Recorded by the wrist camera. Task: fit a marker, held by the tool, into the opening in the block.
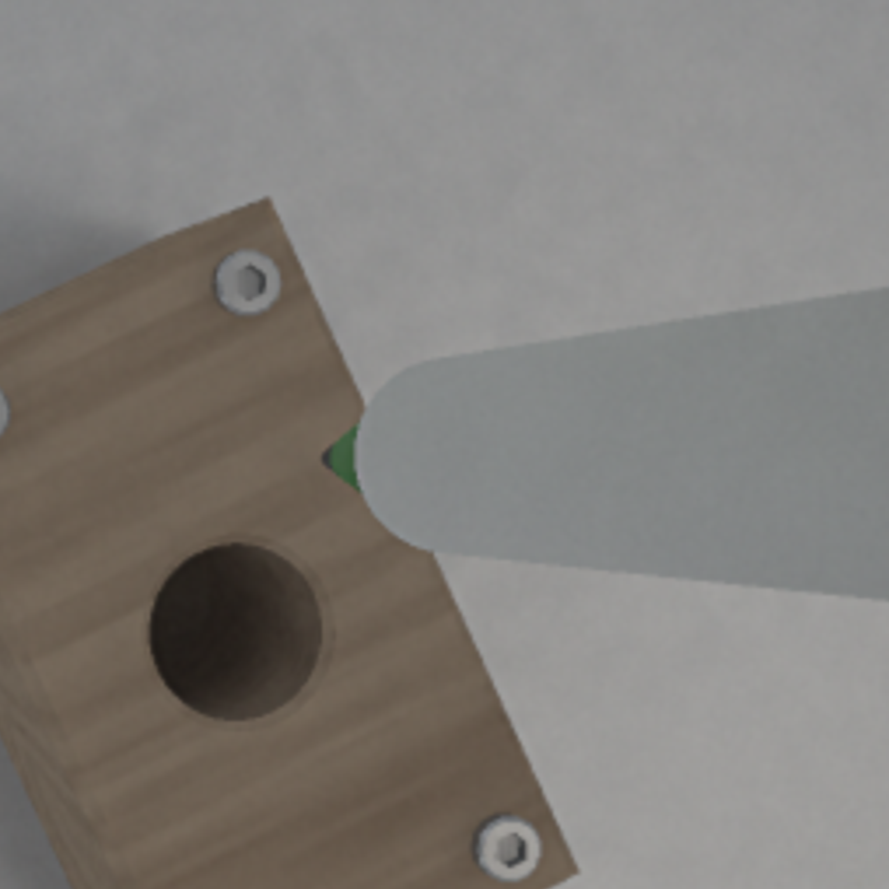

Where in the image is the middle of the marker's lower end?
[328, 458]
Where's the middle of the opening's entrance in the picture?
[239, 633]
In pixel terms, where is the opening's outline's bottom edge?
[224, 721]
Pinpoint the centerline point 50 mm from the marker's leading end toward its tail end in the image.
[727, 448]
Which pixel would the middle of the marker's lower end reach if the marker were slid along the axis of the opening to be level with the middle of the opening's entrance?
[216, 455]
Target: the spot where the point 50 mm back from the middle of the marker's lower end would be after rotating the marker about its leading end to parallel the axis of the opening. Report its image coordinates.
[781, 469]
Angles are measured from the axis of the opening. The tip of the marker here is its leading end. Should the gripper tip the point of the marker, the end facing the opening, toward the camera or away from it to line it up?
Toward the camera
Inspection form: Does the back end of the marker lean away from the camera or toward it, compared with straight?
The back end leans 3° toward the camera.
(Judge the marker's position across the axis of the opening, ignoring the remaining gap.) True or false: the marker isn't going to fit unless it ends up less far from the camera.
False
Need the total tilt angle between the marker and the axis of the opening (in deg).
3°
